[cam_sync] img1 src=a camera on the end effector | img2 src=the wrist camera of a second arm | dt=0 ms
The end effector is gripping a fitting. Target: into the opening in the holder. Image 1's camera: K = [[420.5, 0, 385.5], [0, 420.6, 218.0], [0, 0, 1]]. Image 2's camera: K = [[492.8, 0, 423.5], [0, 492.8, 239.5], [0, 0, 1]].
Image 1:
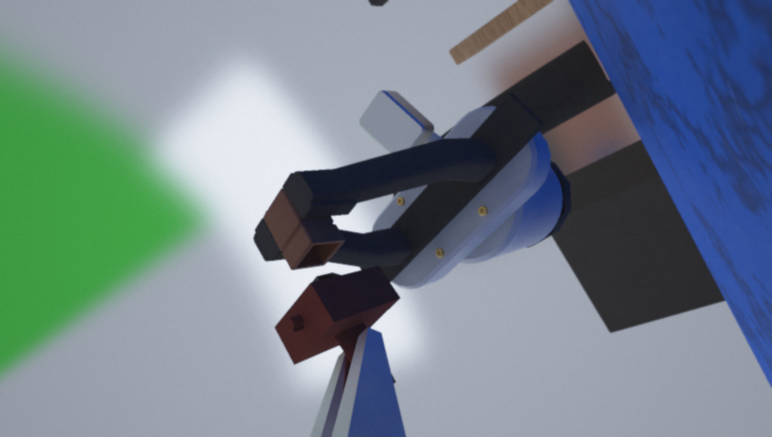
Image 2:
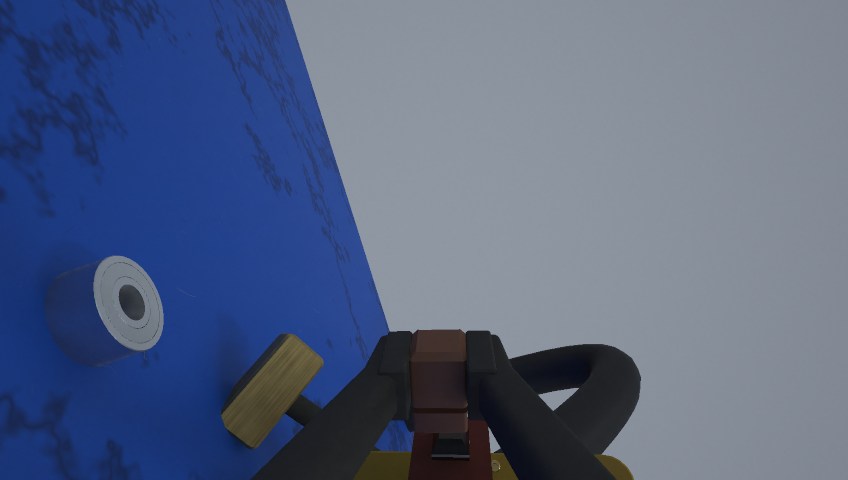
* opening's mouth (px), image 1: (318, 255)
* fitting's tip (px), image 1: (319, 280)
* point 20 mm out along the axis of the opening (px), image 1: (347, 305)
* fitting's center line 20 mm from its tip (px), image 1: (350, 332)
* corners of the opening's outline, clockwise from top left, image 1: (313, 245), (340, 243), (323, 263), (297, 267)
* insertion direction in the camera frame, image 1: [-0.51, -0.75, 0.41]
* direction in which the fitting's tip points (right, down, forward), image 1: [-0.54, -0.75, 0.37]
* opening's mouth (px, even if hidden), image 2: (440, 415)
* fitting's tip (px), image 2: (450, 431)
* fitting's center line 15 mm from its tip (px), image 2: (451, 471)
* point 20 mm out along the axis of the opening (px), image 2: (442, 468)
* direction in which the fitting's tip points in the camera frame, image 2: [-0.04, -0.96, -0.29]
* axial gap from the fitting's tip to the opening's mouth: 7.9 mm
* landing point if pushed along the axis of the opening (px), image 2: (449, 409)
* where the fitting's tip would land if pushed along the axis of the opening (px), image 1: (308, 260)
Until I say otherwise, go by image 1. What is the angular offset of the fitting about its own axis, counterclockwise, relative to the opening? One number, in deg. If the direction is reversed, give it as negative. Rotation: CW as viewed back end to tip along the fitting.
1
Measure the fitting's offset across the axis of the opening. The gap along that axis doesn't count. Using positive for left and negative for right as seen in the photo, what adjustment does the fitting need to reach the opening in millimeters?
-3.8 mm
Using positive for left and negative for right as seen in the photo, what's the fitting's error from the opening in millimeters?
+3.8 mm
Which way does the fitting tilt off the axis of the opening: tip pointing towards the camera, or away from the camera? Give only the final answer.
towards
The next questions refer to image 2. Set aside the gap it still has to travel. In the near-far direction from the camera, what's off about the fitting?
It's too far from the camera.
